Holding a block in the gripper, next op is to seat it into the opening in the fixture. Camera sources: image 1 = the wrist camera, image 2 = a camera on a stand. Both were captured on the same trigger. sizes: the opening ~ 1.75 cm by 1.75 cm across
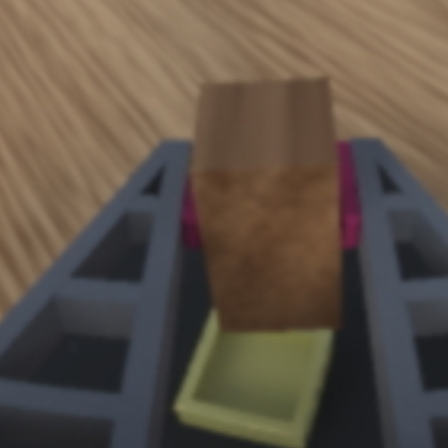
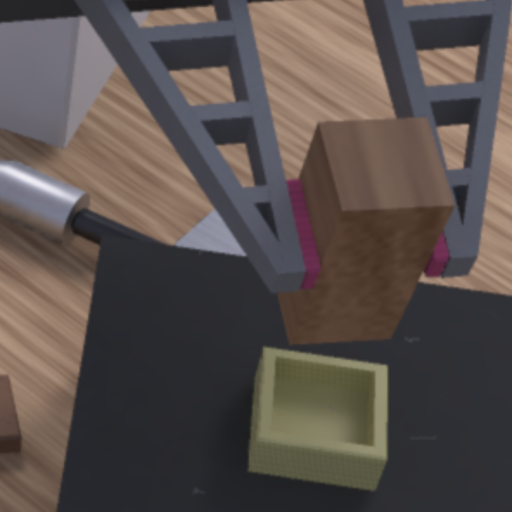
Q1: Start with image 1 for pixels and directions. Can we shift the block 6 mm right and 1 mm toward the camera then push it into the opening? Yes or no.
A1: No. That move goes the wrong way. Swing the block's top 9° toward the camera, pivoting on its leading end. Twist it 16° clockwise, as seen from its top. Shift the block 6 mm left and 1 mm toward the camera. Then push it straight in.
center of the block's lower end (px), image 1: (279, 287)
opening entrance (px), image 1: (255, 368)
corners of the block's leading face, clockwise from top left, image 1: (225, 248), (332, 244), (340, 329), (220, 333)
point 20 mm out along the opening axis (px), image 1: (244, 322)
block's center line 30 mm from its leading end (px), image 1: (266, 140)
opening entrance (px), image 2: (323, 400)
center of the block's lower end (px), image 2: (329, 299)
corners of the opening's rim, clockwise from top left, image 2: (275, 356), (375, 371), (374, 446), (270, 430)
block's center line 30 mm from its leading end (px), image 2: (379, 177)
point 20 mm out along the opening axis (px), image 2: (349, 320)
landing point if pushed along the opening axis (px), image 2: (295, 411)
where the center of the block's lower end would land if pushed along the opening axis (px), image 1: (288, 356)

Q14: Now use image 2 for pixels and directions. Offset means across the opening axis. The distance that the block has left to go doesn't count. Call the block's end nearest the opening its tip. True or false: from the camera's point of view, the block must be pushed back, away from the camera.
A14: True

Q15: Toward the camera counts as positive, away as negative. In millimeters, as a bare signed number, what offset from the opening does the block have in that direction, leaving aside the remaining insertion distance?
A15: 4
